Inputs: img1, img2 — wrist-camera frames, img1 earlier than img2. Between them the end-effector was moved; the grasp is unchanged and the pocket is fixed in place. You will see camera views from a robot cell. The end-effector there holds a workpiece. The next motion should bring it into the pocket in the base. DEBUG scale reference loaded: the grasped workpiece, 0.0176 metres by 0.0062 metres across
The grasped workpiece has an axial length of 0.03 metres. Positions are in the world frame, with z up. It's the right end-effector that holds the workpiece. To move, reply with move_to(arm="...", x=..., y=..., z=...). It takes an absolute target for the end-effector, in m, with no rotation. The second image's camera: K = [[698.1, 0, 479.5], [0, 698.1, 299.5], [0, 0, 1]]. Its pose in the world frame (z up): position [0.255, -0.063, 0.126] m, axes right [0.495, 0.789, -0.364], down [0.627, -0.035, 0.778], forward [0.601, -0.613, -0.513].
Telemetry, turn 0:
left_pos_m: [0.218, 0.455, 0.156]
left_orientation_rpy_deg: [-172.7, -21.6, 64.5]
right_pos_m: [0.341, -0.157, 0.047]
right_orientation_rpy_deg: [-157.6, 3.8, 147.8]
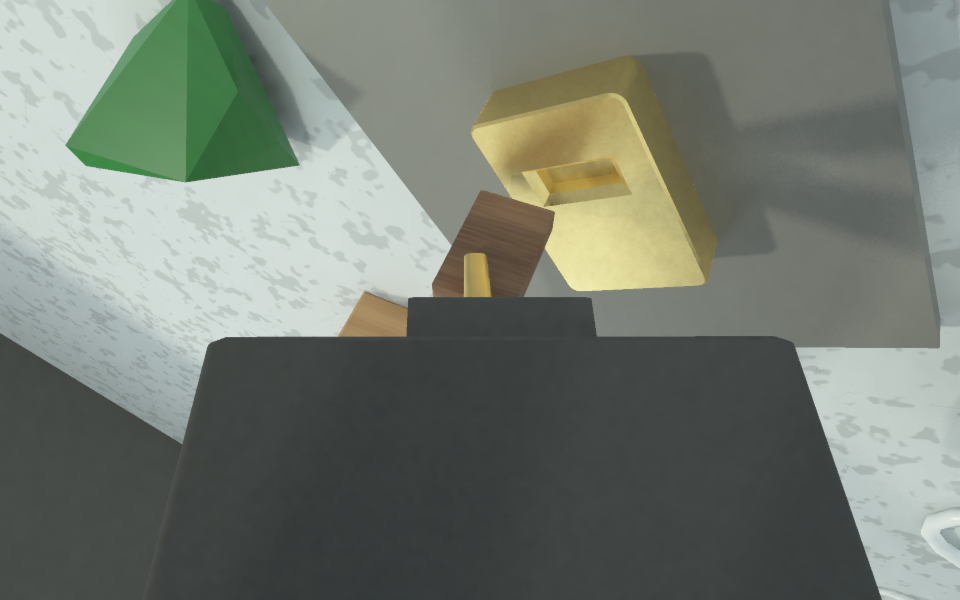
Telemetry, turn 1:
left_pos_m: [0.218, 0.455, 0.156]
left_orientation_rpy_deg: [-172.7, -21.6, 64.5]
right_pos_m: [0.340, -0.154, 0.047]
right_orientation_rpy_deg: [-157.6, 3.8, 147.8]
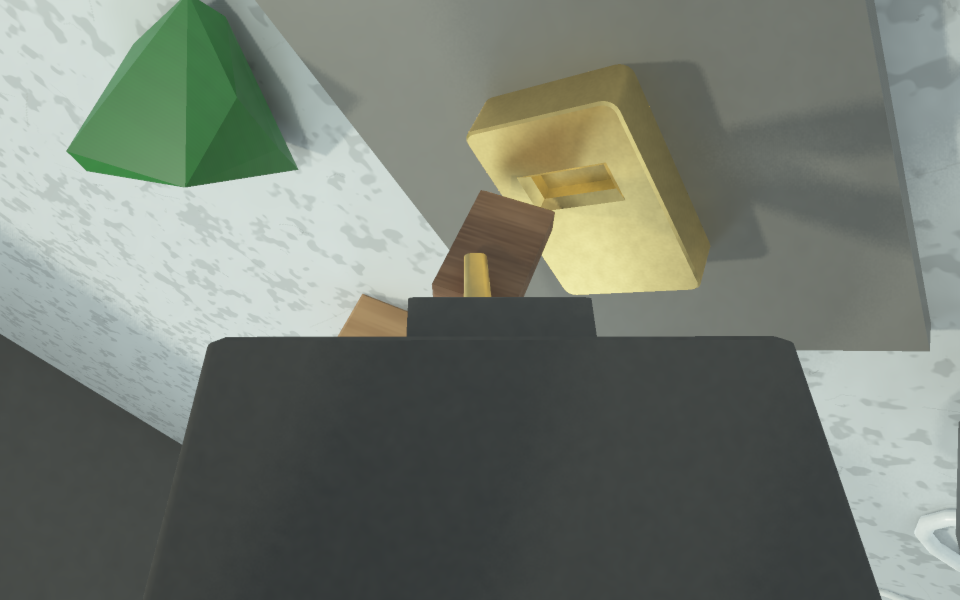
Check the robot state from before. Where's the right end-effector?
[0.340, -0.154, 0.047]

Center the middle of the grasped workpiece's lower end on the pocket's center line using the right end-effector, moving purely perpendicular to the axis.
move_to(arm="right", x=0.340, y=-0.142, z=0.047)
